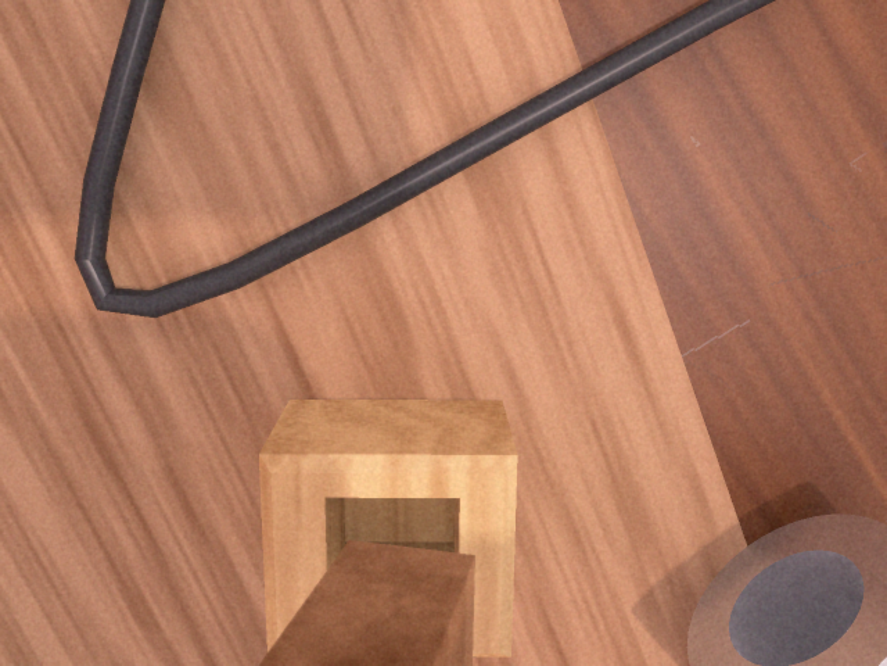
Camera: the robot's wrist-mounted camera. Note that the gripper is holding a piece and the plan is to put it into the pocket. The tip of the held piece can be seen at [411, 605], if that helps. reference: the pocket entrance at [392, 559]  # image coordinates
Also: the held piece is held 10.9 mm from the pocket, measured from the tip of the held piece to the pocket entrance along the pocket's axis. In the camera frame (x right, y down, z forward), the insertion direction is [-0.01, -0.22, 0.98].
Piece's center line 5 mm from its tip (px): [399, 629]
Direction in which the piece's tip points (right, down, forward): [0.22, -0.21, 0.95]
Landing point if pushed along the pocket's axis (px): [413, 558]

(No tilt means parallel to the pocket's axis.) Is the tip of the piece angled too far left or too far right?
Too far right

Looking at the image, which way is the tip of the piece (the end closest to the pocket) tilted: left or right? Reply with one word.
right

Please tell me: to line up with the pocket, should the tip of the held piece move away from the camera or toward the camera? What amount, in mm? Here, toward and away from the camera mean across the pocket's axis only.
0 mm

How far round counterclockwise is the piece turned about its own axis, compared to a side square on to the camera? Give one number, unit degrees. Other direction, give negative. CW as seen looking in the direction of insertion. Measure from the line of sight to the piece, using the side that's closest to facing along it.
23
